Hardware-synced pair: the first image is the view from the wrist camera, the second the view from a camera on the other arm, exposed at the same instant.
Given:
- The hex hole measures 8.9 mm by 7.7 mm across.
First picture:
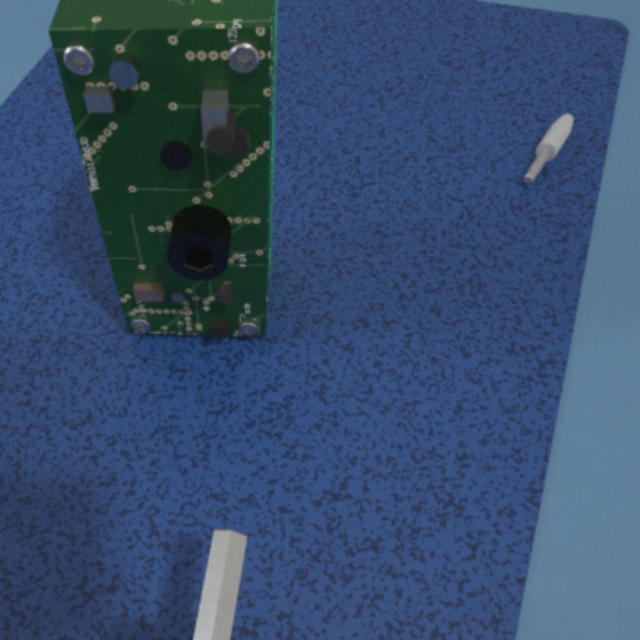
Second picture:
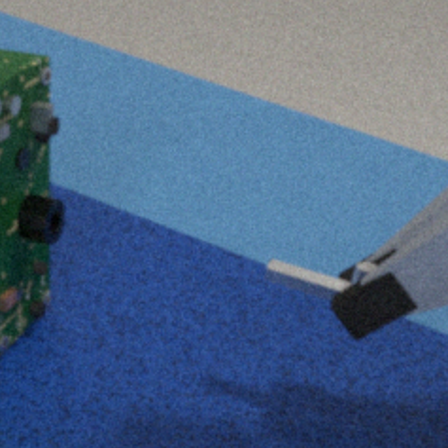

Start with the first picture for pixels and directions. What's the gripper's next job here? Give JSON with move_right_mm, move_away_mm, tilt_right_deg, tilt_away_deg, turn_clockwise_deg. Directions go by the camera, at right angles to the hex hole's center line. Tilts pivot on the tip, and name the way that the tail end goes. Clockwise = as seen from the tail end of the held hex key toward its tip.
{"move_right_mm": -14.8, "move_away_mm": -6.1, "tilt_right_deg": 5, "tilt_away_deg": -3, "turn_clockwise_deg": -4}
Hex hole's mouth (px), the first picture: (197, 258)
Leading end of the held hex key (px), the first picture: (230, 534)
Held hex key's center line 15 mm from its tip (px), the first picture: (218, 602)
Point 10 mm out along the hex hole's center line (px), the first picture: (194, 287)
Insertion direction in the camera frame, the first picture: [0.09, -0.87, 0.49]
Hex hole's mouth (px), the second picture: (55, 222)
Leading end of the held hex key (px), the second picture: (268, 269)
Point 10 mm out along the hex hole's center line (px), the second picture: (80, 228)
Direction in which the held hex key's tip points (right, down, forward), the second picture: [-0.85, -0.31, 0.43]
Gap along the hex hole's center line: 74.2 mm
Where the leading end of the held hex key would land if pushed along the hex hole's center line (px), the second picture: (71, 226)
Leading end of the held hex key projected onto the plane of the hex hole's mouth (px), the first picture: (250, 280)
